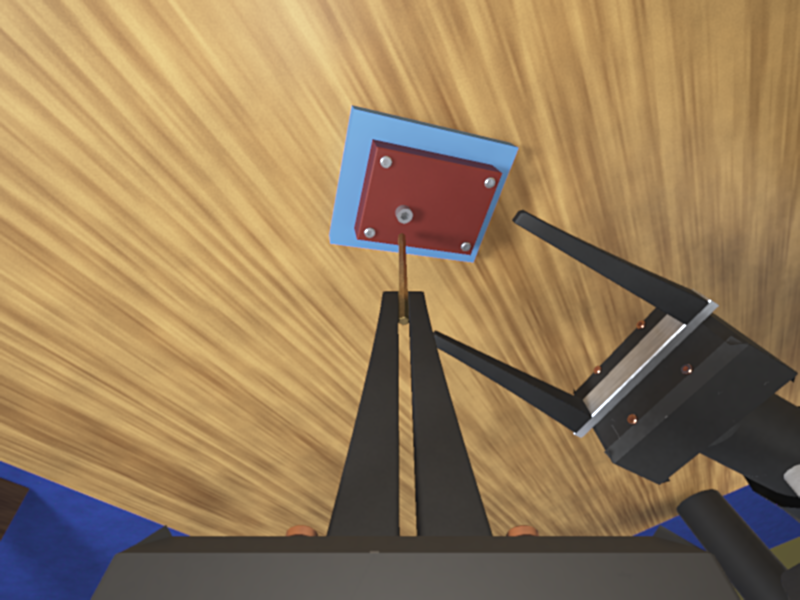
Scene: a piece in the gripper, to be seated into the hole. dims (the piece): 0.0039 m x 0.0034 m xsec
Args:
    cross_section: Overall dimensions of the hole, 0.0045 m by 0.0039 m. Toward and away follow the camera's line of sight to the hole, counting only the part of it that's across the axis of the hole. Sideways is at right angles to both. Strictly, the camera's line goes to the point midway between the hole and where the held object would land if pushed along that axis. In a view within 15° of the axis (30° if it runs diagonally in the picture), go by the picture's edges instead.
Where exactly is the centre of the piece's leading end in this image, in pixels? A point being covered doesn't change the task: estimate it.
[401, 236]

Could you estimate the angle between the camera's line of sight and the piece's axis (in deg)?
24°

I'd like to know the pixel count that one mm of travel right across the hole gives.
2.0

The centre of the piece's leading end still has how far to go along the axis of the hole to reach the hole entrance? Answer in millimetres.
2.1 mm

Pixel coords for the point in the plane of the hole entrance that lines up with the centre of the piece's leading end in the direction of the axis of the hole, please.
[401, 234]

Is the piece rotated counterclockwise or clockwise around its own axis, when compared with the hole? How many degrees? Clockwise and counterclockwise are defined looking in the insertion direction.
Hard to tell from this view: probably between 18° clockwise and 15° counterclockwise. A closer look or another angle would help.

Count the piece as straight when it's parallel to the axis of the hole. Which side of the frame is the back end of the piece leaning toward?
Left

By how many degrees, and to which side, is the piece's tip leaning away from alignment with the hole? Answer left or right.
9 degrees, right

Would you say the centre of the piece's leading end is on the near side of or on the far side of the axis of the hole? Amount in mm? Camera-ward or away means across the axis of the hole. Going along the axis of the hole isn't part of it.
Far side, 8.2 mm

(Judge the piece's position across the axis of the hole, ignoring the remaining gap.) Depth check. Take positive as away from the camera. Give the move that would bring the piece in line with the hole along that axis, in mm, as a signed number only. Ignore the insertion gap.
-8.2

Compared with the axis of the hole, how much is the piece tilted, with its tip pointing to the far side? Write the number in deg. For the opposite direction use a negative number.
7
